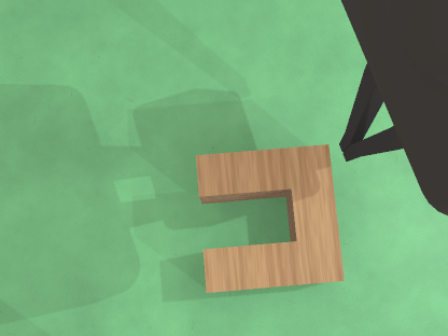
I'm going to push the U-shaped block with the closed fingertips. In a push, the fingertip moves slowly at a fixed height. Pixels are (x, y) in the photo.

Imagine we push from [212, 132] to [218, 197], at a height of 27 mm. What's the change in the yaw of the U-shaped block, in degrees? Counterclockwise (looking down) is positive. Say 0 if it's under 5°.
22
